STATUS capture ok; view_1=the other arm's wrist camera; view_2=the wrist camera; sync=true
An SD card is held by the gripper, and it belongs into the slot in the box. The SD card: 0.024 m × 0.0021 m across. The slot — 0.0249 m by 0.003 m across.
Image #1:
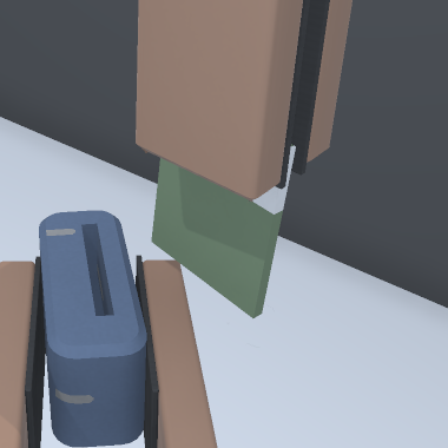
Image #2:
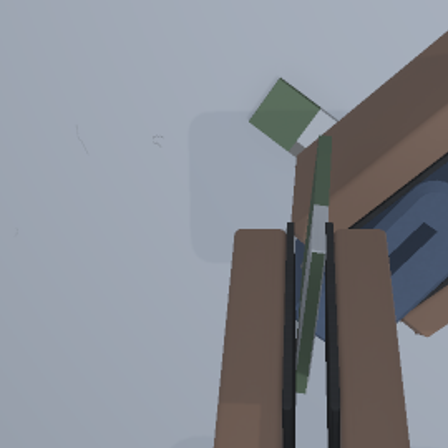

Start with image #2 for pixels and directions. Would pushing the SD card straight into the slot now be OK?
Not yet. Swing the SD card's back end 2° right and 2° to the far side, pivoting on its leading end. Twist it 33° clockwise, as seen from its back end. Shift the SD card 9.7 mm right and 15.9 mm to the far side. Then slide it straight in.
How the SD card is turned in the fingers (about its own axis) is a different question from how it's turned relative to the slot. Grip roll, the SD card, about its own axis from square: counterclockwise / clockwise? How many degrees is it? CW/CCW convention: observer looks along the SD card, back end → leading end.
clockwise, 7°
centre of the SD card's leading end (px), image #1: (203, 276)
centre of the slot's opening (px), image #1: (96, 266)
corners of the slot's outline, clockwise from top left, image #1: (81, 224), (97, 223), (114, 315), (95, 316)
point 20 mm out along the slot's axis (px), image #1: (95, 172)
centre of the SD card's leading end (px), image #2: (317, 199)
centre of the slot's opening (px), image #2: (381, 274)
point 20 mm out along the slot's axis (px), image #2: (389, 356)
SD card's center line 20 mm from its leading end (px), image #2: (312, 272)
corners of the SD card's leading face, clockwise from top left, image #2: (318, 134), (332, 135), (315, 261), (302, 260)
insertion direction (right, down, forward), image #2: [0.05, -0.44, 0.90]
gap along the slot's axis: 0.6 mm
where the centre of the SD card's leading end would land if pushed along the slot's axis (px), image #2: (317, 197)
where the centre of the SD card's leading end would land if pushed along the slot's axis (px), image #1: (202, 278)
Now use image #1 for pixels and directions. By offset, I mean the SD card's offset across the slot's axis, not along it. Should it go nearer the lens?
No
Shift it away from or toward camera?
Away
